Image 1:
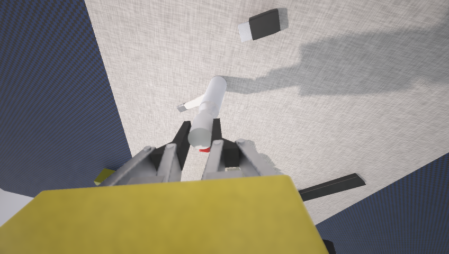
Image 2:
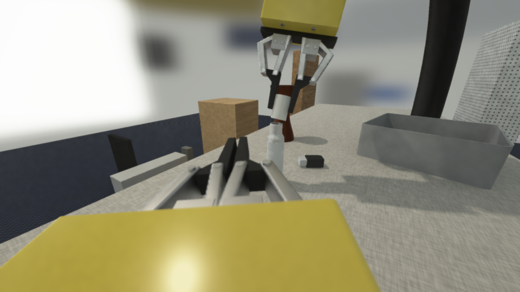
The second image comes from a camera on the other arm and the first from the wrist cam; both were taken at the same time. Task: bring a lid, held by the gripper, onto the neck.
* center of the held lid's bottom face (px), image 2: (278, 119)
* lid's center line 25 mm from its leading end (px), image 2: (282, 99)
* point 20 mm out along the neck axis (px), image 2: (276, 107)
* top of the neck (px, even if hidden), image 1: (204, 122)
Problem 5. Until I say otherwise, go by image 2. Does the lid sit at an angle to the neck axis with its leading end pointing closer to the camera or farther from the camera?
closer
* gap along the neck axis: 4.6 mm
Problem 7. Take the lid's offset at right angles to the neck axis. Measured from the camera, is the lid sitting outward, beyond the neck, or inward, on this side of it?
Outward
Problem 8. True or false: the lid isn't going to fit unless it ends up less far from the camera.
True
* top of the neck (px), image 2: (276, 123)
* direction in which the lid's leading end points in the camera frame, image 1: [0.00, -0.47, 0.88]
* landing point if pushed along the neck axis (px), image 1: (205, 119)
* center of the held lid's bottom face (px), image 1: (204, 122)
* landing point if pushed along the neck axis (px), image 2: (278, 122)
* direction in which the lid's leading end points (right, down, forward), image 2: [-0.22, 0.96, 0.17]
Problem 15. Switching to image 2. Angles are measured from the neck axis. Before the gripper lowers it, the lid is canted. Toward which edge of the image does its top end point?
Right
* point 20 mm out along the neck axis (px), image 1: (199, 137)
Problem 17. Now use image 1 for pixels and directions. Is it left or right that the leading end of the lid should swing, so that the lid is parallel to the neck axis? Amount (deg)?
right, 4°
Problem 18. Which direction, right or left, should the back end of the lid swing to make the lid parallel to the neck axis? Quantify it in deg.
left, 4°
